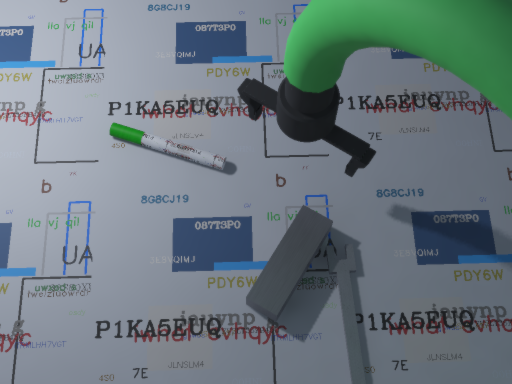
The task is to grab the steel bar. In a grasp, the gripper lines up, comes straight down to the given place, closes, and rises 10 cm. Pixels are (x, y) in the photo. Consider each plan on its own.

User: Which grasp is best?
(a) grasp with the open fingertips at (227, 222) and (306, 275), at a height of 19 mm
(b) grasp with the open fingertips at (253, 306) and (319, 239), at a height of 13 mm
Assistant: (a)
